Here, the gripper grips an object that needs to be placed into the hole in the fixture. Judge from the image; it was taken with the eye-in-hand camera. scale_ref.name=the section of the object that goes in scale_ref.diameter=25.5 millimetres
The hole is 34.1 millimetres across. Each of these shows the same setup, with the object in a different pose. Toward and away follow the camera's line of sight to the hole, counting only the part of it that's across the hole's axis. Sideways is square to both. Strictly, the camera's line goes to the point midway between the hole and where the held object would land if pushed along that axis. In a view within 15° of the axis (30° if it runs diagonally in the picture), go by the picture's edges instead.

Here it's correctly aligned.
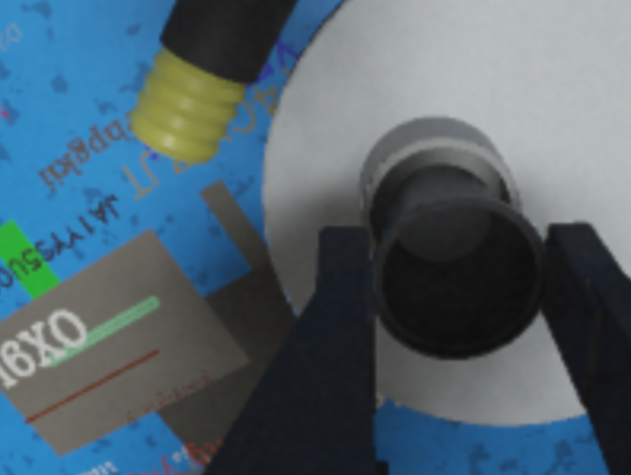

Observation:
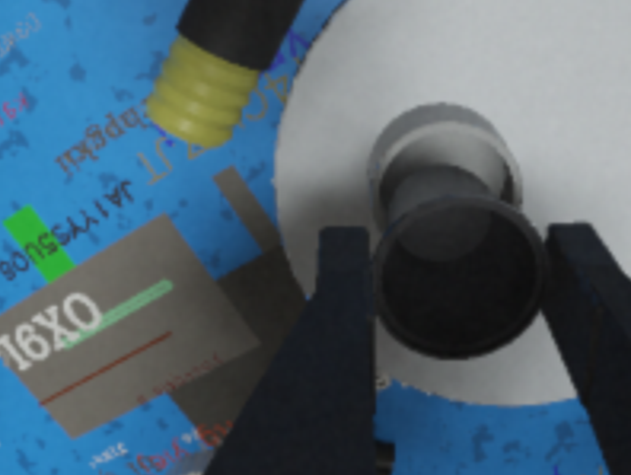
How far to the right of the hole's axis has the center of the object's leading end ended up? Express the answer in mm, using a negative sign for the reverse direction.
-3
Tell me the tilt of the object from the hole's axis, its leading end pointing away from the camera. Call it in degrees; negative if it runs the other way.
0
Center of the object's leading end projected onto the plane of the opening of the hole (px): [437, 201]
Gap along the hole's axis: 9 mm

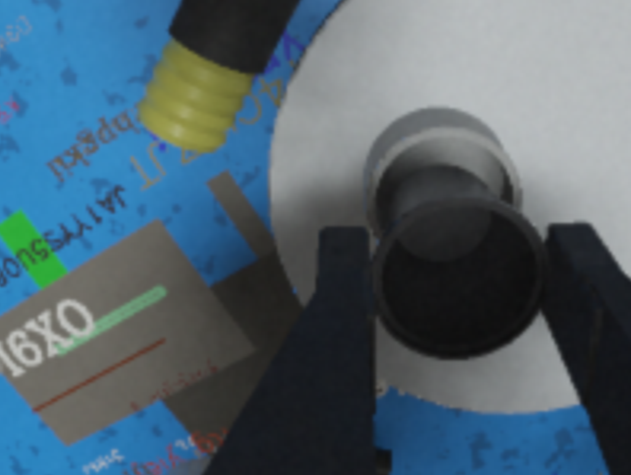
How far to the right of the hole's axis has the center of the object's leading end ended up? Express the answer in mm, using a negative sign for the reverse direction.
-2
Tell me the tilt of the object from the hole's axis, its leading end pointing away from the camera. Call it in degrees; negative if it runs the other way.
0
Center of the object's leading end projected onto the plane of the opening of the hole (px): [439, 207]
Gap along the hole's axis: 5 mm

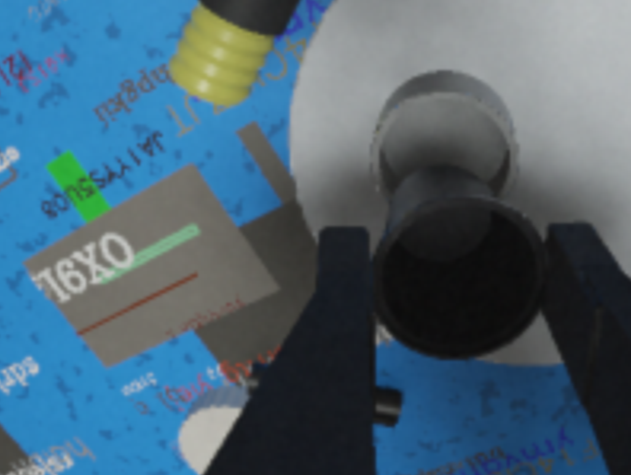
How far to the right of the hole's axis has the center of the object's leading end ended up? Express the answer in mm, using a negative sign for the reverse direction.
0
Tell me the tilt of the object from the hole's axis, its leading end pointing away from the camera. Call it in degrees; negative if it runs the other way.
4
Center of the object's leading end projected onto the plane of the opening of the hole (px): [442, 178]
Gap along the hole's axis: 22 mm

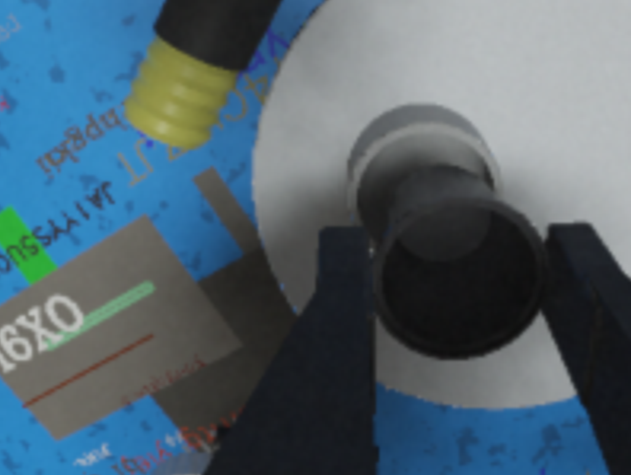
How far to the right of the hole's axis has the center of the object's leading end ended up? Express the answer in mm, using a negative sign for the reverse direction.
3
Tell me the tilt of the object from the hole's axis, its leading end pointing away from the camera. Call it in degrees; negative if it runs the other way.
0
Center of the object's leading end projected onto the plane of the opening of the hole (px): [438, 204]
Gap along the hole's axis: 7 mm

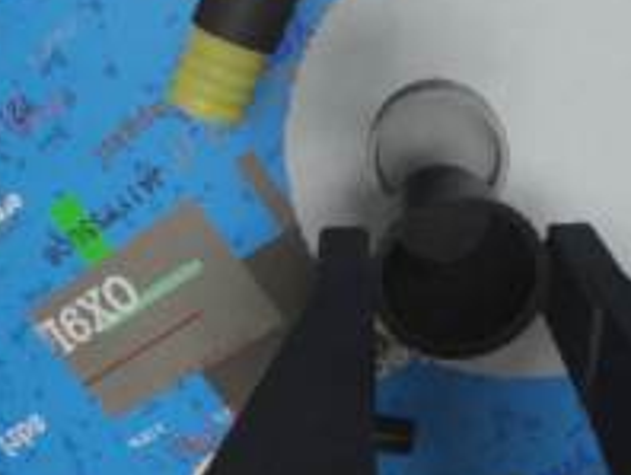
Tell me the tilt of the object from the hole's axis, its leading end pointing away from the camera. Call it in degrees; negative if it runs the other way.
-5
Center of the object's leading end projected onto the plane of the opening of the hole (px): [439, 183]
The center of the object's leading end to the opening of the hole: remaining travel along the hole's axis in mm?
Hard to tell from nearly end-on: probably 12 to 34 mm. A look from the side would settle it.

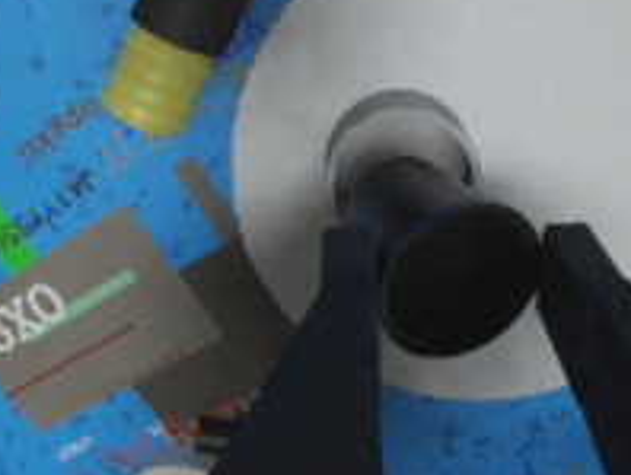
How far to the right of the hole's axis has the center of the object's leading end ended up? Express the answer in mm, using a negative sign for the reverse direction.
-2
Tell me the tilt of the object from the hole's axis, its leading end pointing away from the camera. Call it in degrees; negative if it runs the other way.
-10
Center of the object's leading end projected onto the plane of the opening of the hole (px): [396, 193]
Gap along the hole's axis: 8 mm

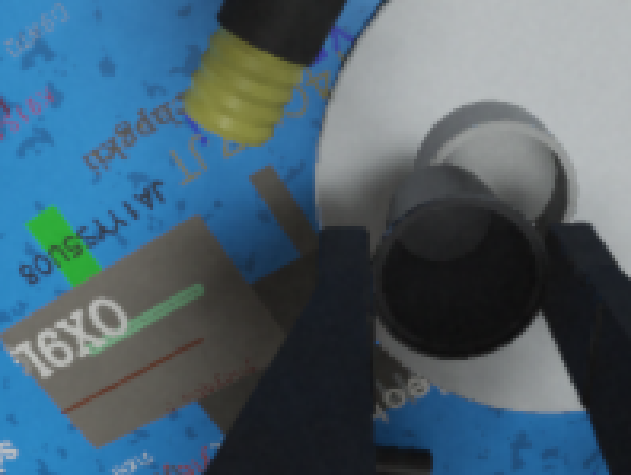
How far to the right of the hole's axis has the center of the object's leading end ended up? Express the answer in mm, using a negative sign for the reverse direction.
-14
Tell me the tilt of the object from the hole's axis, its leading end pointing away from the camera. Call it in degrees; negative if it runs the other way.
0
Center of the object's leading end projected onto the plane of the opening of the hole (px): [441, 214]
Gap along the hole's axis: 0 mm
